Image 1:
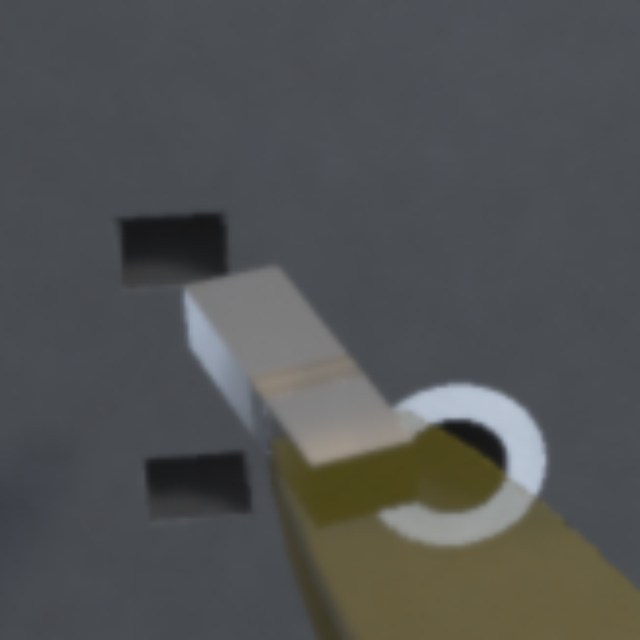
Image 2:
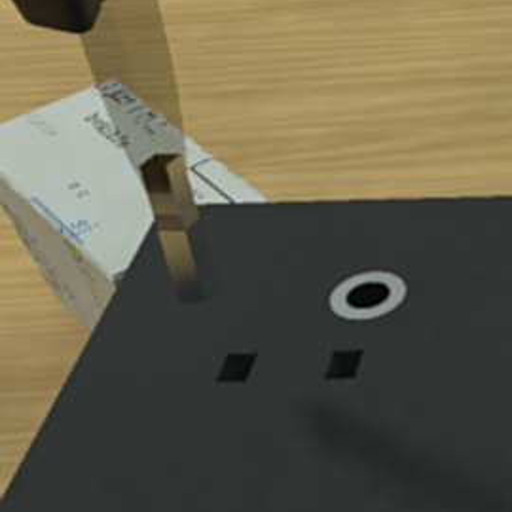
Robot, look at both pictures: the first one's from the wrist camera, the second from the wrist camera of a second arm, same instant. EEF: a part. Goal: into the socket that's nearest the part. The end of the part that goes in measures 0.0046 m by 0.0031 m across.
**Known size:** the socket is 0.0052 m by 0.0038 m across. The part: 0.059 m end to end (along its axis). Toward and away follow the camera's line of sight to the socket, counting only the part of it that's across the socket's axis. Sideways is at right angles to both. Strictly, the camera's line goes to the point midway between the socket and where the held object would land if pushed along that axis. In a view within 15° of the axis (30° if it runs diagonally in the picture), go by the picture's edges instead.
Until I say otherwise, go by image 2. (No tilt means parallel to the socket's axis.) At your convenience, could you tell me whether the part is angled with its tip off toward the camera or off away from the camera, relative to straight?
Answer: Toward
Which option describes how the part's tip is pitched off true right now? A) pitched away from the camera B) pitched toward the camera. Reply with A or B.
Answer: B
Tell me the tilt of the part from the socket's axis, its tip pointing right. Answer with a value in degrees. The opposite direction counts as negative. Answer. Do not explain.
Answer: -9
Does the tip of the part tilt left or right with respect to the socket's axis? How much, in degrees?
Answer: Left, 9 degrees
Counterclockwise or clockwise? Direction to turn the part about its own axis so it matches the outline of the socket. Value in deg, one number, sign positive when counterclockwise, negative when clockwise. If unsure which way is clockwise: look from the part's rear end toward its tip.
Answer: -1
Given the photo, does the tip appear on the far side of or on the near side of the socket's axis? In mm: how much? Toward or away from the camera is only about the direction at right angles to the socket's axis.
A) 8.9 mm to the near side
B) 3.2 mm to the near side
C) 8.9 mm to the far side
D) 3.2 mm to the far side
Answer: D
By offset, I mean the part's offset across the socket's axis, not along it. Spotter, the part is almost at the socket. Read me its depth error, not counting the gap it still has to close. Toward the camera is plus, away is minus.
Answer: -3.2 mm
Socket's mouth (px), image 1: (172, 252)
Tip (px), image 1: (232, 304)
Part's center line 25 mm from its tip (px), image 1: (437, 579)
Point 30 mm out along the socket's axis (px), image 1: (195, 580)
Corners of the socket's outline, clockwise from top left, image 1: (115, 221), (221, 213), (228, 282), (123, 290)
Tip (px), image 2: (199, 295)
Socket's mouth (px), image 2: (236, 367)
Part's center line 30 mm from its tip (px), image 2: (127, 47)
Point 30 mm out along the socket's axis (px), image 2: (137, 167)
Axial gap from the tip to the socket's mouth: 9.6 mm
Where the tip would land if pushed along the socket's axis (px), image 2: (228, 353)
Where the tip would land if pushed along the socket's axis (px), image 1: (222, 215)
